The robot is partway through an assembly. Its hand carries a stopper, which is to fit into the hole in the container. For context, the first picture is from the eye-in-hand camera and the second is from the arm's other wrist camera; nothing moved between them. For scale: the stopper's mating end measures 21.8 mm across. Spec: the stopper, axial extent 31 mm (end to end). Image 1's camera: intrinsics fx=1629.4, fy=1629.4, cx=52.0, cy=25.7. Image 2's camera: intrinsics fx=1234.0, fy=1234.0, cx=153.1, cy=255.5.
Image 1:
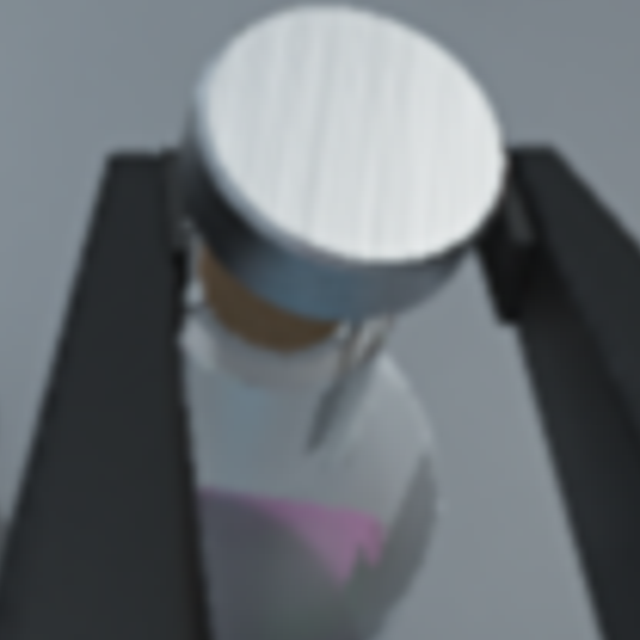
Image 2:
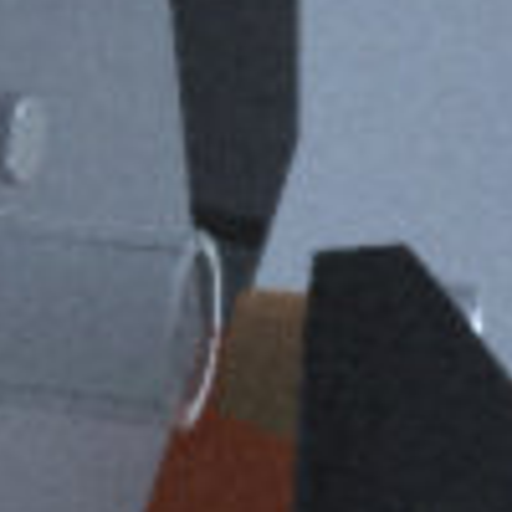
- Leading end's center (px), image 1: (274, 281)
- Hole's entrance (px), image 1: (275, 274)
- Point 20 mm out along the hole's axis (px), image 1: (293, 182)
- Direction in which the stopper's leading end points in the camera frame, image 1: [-0.15, 0.60, 0.78]
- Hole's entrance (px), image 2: (195, 330)
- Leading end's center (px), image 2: (232, 349)
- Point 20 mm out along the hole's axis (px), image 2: (336, 346)
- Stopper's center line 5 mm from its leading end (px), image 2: (268, 357)
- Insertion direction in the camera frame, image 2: [-0.95, -0.09, 0.29]
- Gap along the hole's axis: 6 mm
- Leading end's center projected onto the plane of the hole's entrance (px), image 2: (186, 343)
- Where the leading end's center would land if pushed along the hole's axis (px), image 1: (268, 308)
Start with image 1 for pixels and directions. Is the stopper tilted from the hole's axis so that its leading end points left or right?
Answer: Left
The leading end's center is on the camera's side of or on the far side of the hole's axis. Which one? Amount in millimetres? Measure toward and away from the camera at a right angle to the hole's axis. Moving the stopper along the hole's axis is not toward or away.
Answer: 4 mm to the camera's side
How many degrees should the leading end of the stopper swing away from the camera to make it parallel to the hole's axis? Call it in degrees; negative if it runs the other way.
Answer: 2
